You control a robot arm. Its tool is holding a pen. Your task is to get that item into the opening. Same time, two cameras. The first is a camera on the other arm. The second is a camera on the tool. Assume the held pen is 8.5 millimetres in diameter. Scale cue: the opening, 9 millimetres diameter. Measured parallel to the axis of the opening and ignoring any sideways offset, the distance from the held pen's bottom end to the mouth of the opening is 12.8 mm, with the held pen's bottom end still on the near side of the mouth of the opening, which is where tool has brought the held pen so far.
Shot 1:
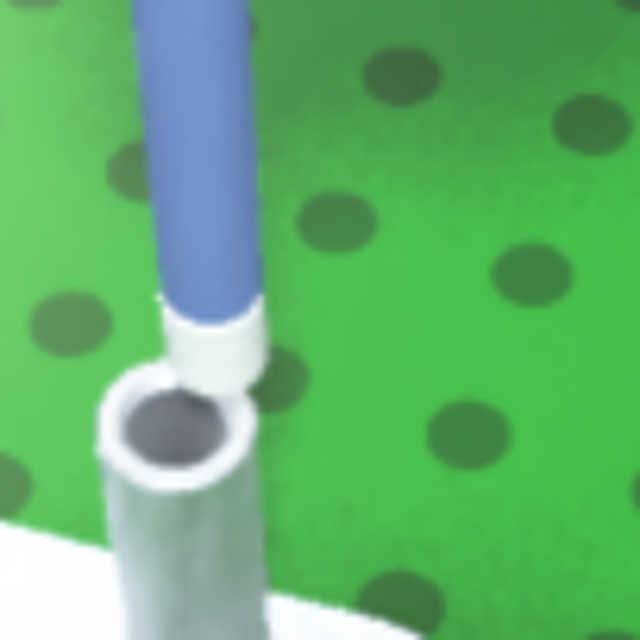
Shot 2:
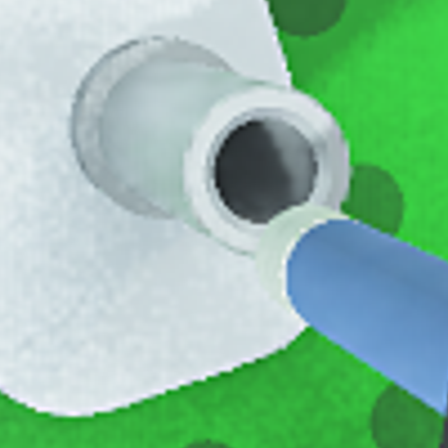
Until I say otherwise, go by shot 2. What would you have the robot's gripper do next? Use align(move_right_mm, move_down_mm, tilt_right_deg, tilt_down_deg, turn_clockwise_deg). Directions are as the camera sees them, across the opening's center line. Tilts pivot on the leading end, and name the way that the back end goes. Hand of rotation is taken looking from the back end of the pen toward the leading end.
align(-0.1, -5.4, 0, 0, 0)
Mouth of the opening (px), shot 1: (175, 420)
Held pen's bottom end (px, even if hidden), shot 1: (217, 362)
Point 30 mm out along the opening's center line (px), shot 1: (153, 202)
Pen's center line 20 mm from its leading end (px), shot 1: (205, 209)
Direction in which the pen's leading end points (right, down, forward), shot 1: [0.00, 0.49, 0.87]
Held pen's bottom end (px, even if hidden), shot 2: (305, 257)
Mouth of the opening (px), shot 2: (268, 172)
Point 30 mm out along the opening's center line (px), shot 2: (364, 213)
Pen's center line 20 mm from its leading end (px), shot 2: (374, 295)
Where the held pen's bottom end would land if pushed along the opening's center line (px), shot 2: (268, 236)
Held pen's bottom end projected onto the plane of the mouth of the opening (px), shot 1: (224, 448)

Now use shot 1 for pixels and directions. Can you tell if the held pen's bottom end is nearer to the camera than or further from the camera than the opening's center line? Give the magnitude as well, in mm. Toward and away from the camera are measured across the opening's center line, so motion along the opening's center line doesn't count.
3.5 mm nearer
